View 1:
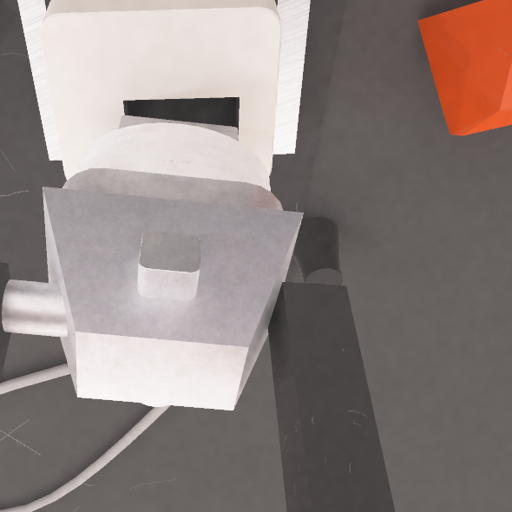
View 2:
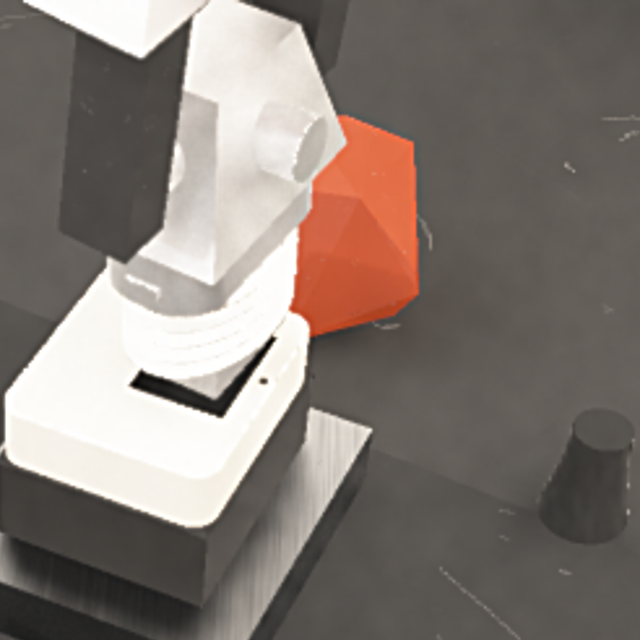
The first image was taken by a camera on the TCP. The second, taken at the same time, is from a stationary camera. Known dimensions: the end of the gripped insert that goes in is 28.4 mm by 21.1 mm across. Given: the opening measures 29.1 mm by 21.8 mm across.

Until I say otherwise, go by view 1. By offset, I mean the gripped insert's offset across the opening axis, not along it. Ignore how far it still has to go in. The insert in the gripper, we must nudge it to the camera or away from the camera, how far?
To the camera, 1.4 mm.

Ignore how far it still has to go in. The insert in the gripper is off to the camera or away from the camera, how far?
Away from the camera, 1.4 mm.

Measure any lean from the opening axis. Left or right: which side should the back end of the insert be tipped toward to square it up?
Right

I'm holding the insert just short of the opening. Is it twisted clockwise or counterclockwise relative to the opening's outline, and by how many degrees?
Clockwise, 7 degrees.

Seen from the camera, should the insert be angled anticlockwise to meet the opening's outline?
Yes

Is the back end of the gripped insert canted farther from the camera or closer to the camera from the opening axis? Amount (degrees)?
Closer, 1 degree

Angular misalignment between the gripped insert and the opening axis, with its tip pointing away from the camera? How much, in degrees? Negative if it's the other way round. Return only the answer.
1
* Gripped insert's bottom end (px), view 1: x=176, y=156
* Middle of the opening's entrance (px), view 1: x=182, y=137
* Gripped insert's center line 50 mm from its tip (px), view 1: x=165, y=289
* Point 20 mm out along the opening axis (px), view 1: x=183, y=180
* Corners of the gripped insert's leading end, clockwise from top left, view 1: x=124, y=115, x=234, y=126, x=223, y=194, x=122, y=184
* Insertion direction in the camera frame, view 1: [-0.01, -0.70, 0.72]
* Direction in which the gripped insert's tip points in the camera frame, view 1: [0.03, -0.69, 0.73]
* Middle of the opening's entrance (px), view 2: x=203, y=361
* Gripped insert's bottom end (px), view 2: x=208, y=343
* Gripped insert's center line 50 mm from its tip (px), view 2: x=214, y=145
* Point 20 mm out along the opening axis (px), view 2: x=208, y=287
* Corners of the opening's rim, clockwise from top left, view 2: x=185, y=307, x=277, y=337, x=222, y=419, x=127, y=386
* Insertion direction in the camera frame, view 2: [-0.04, 0.67, 0.74]
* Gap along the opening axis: 6.9 mm
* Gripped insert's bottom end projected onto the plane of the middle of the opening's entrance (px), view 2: x=206, y=368
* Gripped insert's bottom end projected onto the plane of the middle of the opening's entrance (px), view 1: x=176, y=142
